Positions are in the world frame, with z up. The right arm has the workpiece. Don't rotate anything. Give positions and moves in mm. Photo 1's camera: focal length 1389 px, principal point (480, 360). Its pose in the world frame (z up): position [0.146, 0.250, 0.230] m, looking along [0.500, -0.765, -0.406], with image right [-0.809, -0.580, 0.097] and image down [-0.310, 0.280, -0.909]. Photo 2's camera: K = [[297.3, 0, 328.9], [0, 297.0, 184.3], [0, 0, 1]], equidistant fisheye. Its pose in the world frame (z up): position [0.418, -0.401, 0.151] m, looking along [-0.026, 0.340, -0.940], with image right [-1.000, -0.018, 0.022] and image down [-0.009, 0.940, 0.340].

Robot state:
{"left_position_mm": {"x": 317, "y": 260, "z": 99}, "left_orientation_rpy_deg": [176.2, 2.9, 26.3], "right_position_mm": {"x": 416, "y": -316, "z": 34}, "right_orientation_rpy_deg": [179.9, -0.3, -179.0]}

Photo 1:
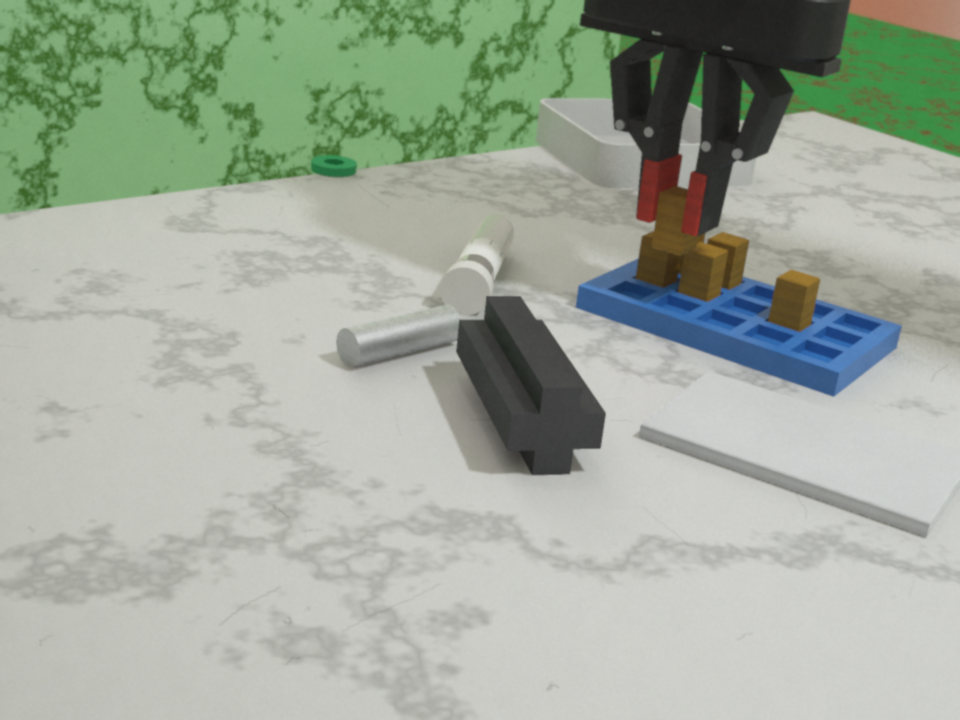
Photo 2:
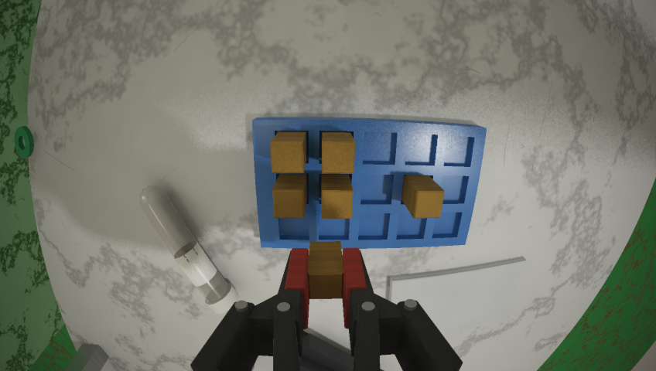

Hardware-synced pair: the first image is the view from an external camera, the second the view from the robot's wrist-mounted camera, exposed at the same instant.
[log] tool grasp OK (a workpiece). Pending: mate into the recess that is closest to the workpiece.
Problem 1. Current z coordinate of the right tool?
34 mm
